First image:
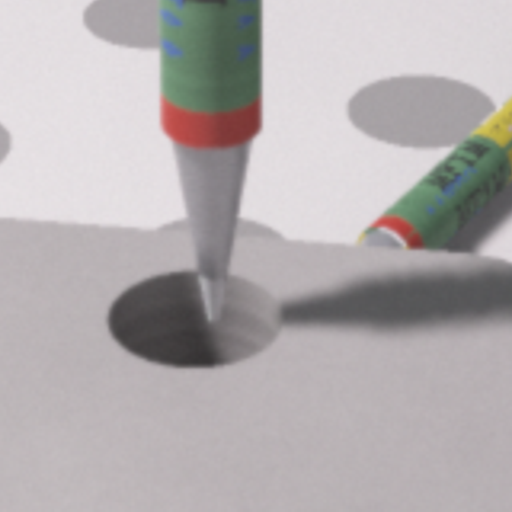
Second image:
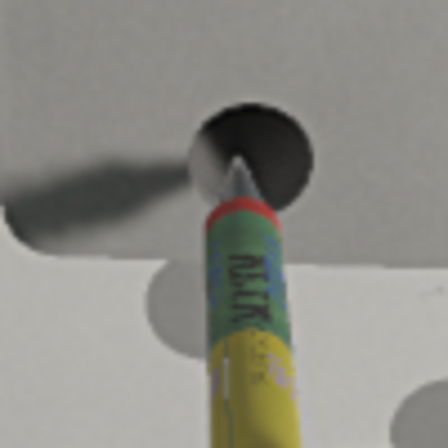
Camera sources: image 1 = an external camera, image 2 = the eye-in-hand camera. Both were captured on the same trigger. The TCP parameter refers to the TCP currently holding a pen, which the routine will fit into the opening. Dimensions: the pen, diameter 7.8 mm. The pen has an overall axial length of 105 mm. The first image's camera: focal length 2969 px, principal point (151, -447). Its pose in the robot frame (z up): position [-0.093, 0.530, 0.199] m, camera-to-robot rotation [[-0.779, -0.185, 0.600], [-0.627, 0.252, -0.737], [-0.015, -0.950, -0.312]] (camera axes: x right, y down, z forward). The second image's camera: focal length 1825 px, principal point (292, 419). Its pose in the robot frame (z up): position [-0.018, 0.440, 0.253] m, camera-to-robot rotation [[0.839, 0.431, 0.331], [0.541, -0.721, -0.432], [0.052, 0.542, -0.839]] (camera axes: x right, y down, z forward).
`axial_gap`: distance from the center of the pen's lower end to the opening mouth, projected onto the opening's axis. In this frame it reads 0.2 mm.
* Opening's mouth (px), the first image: (195, 318)
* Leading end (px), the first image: (213, 319)
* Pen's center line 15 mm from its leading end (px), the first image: (212, 149)
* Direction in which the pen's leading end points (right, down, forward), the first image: [0.01, 0.95, 0.31]
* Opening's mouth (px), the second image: (250, 161)
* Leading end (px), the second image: (237, 159)
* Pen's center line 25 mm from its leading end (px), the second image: (244, 268)
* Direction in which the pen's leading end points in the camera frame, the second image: [-0.05, -0.55, 0.84]
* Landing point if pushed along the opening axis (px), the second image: (237, 159)
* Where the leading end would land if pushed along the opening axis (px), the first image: (213, 321)

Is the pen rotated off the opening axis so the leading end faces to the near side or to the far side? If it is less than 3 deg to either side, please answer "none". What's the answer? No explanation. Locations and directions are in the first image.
none

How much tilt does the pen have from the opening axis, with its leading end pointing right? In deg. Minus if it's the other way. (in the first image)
0.0

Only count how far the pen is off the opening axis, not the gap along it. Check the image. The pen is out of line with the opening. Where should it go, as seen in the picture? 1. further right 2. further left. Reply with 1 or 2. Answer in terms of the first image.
2
